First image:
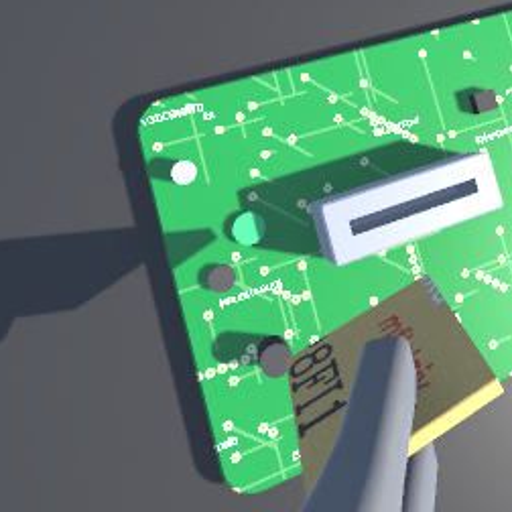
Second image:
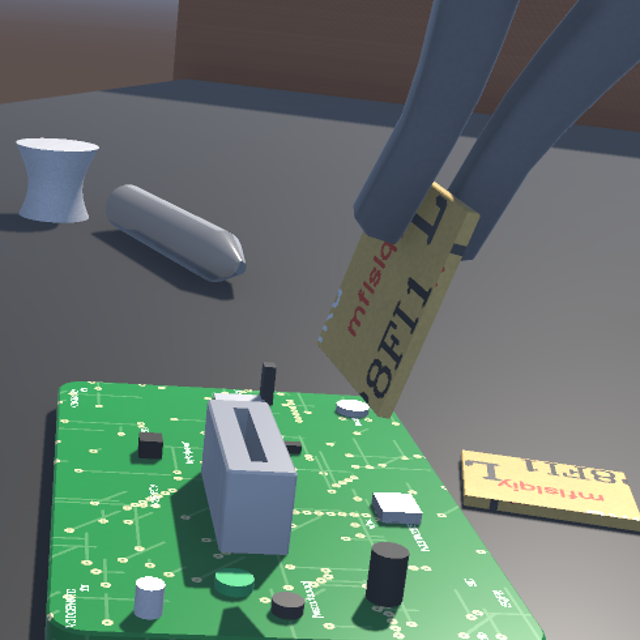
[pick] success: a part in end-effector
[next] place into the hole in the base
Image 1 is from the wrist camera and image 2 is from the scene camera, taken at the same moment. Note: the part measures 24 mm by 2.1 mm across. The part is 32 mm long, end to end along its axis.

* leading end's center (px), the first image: (361, 320)
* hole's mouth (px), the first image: (415, 206)
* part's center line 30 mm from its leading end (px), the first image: (405, 436)
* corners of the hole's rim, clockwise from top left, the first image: (348, 220), (474, 177), (478, 192), (352, 236)
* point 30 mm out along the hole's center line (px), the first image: (469, 212)
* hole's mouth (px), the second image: (249, 433)
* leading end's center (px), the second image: (351, 380)
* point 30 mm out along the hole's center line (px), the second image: (267, 258)
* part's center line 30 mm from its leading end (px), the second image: (429, 197)
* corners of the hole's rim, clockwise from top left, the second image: (233, 407), (248, 408), (268, 462), (250, 461)
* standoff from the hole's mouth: 0.0158 m
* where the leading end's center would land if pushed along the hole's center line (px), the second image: (338, 477)
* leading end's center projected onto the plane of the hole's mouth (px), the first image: (343, 304)
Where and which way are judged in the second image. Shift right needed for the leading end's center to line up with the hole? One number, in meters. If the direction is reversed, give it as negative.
-0.0149
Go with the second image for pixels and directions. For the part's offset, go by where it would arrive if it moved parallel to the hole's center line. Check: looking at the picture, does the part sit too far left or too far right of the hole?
Too far right
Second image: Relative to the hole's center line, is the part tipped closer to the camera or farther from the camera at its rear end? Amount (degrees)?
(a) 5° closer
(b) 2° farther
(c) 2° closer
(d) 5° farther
c
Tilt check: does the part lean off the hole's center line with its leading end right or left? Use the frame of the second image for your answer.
left
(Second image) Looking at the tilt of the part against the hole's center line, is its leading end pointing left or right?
left
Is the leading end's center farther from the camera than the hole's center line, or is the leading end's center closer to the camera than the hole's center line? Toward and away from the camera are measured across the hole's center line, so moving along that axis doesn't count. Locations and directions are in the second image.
closer
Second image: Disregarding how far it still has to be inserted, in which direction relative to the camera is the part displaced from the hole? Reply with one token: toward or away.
toward
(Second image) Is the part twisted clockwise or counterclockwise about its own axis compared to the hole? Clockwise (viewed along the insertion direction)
counterclockwise
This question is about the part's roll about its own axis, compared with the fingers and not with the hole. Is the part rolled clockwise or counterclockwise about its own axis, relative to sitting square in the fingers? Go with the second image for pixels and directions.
counterclockwise
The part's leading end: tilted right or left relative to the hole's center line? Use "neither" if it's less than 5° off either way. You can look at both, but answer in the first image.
neither
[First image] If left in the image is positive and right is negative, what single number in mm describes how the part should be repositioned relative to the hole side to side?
-12.6 mm
